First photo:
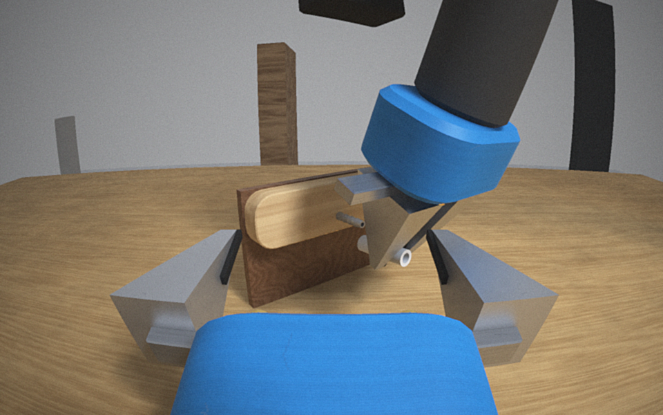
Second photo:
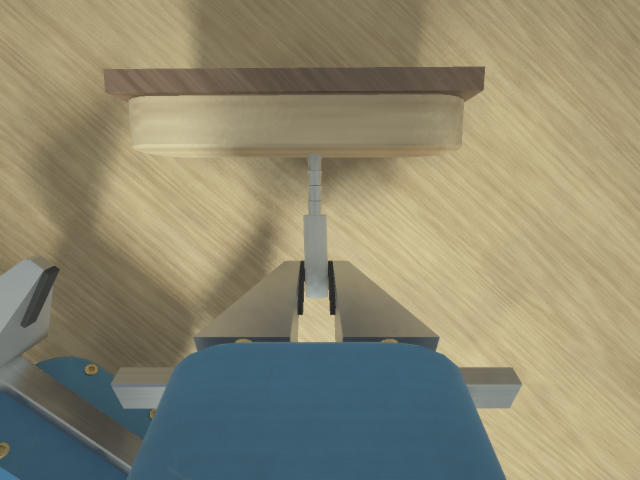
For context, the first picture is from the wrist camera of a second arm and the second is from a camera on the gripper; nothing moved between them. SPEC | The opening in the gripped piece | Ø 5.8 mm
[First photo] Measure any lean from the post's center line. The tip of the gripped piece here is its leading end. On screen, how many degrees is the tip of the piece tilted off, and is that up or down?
2.3°, down
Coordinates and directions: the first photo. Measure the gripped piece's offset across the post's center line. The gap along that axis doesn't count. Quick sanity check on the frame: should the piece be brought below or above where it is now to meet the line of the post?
Above
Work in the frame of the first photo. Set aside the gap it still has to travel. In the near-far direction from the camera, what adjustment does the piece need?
Move it nearer the camera.
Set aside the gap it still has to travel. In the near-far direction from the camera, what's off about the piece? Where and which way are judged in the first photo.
It's too far from the camera.
